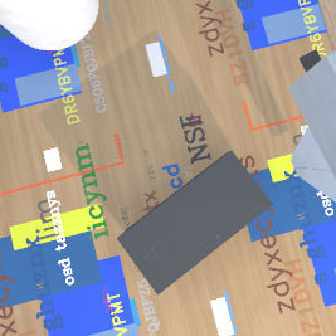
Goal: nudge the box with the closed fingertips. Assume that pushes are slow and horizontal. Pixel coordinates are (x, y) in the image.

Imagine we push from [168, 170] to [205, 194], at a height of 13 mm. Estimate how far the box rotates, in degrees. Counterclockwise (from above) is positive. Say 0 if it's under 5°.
-26
